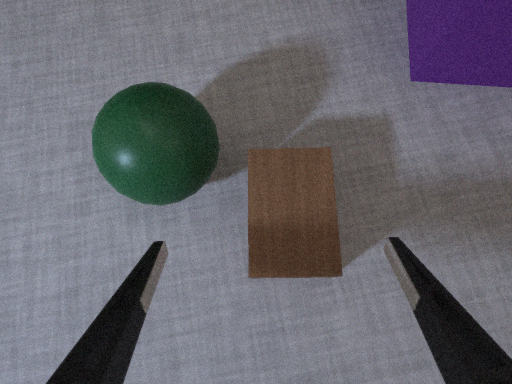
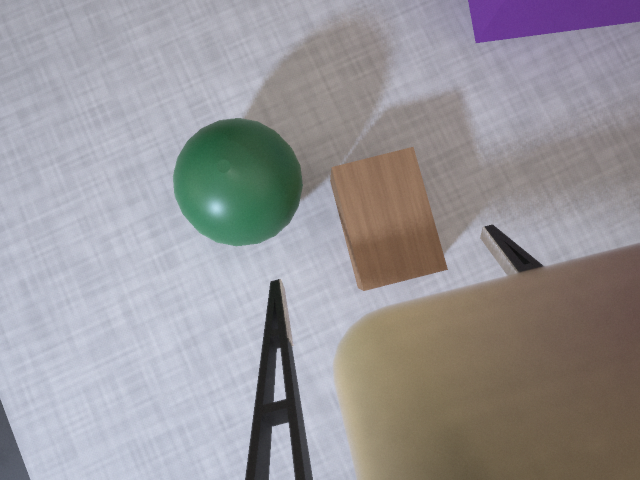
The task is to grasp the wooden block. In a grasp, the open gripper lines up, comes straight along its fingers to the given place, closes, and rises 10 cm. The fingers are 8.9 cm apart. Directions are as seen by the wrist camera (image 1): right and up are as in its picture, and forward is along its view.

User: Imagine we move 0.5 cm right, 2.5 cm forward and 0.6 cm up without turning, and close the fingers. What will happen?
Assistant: It's held firmly, and lifts cleanly.

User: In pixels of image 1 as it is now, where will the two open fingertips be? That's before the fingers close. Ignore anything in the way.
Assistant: (191, 225) and (372, 222)

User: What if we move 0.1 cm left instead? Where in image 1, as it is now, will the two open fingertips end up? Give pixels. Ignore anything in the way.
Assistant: (164, 247) and (382, 243)

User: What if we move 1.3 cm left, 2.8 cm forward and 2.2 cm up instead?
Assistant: (157, 194) and (334, 190)

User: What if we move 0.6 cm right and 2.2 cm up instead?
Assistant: (182, 193) and (400, 188)
